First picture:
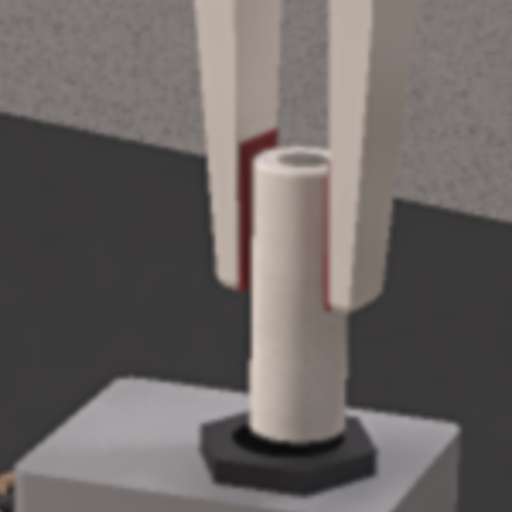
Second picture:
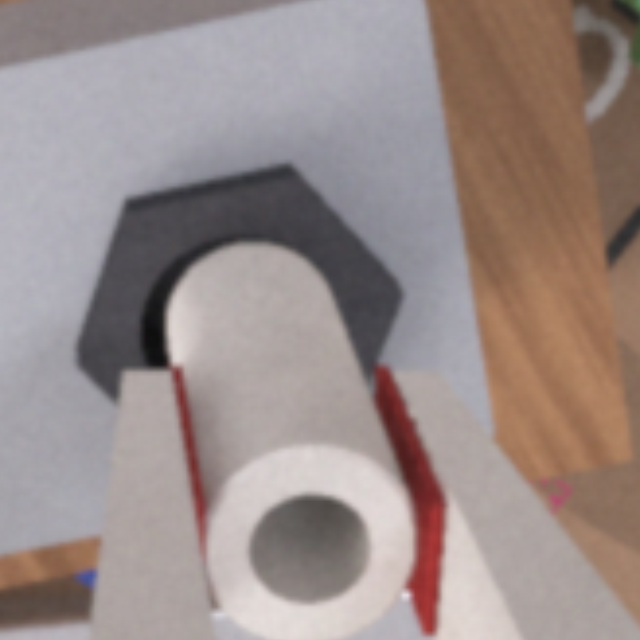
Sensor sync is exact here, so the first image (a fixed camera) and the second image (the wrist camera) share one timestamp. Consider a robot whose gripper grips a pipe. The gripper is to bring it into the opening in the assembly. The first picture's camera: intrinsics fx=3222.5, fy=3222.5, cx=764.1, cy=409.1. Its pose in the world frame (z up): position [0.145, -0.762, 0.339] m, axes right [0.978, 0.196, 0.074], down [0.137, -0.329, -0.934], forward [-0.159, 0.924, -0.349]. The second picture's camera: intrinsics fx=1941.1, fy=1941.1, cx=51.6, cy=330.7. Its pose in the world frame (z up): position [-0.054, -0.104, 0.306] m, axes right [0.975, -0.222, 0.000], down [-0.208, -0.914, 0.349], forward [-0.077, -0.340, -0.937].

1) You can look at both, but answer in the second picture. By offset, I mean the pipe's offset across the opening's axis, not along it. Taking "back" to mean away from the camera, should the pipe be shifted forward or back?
back
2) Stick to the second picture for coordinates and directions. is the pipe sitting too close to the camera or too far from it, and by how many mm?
too close to the camera, 1 mm
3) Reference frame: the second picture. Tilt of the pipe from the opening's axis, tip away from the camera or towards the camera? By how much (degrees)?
0 degrees
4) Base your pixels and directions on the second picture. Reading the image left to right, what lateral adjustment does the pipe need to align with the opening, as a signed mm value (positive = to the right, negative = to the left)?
-2 mm
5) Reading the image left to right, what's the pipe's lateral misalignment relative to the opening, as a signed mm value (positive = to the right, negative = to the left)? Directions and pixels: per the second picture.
+2 mm
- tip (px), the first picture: (297, 424)
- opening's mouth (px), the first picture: (288, 437)
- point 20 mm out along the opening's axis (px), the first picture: (290, 344)
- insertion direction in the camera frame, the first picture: [-0.07, 0.93, 0.35]
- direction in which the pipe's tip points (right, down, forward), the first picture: [-0.07, 0.94, 0.35]
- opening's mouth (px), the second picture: (239, 330)
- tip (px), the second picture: (251, 323)
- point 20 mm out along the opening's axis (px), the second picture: (256, 398)
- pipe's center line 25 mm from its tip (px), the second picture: (273, 410)
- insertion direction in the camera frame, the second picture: [0.00, -0.35, 0.94]
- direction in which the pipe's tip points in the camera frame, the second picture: [0.01, -0.35, 0.94]
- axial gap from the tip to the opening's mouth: 2 mm
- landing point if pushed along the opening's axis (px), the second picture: (249, 315)
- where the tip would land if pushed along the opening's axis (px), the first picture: (297, 436)
